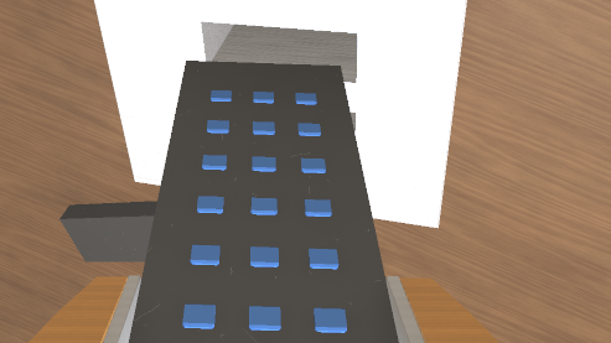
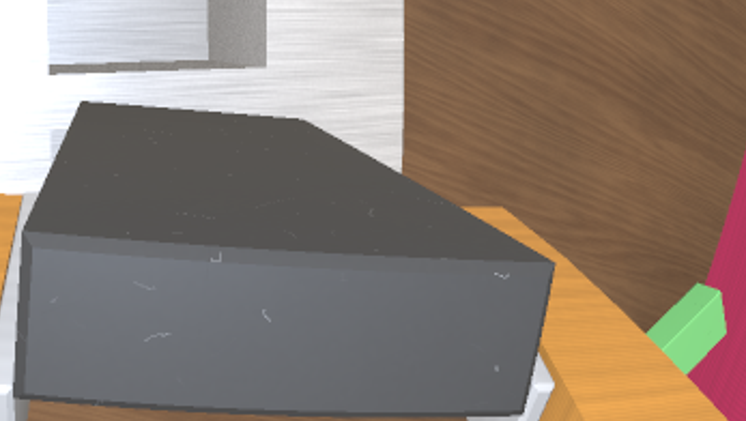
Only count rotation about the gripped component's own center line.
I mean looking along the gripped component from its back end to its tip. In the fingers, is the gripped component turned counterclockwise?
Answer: No

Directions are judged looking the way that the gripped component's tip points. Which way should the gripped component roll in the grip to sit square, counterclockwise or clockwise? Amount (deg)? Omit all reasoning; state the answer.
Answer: Counterclockwise, 2 degrees
